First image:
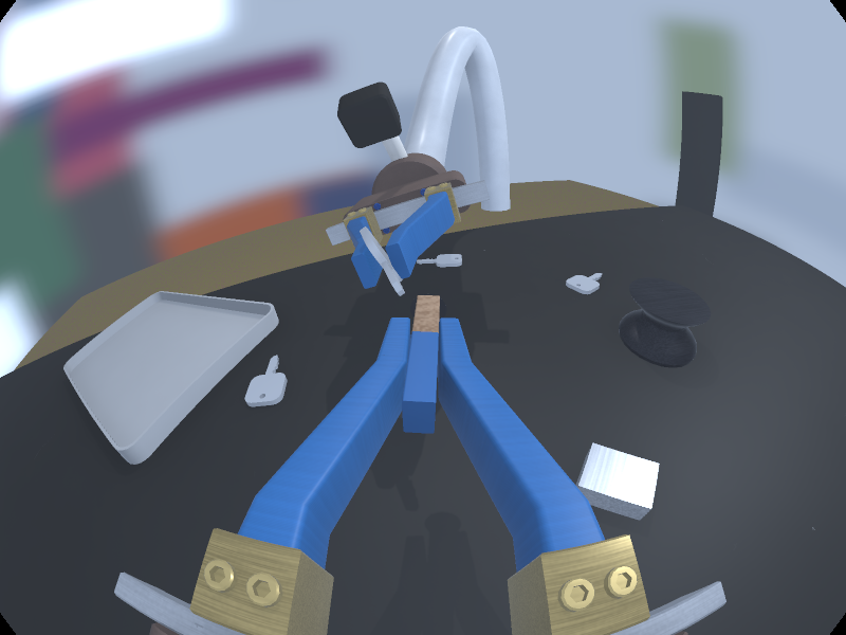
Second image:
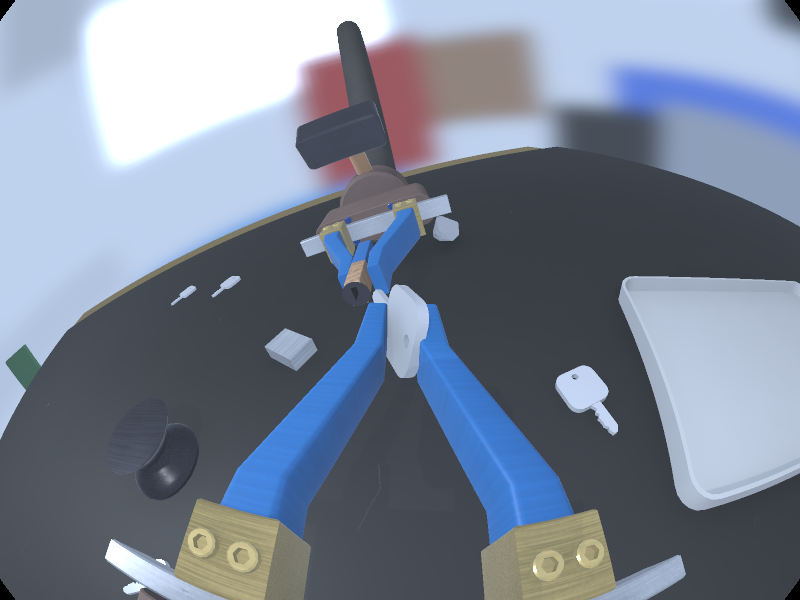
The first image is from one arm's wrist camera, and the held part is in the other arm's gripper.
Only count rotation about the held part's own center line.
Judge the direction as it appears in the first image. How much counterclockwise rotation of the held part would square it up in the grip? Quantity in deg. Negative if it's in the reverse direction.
-9.9
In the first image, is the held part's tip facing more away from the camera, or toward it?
Toward
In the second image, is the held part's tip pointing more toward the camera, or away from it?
Away
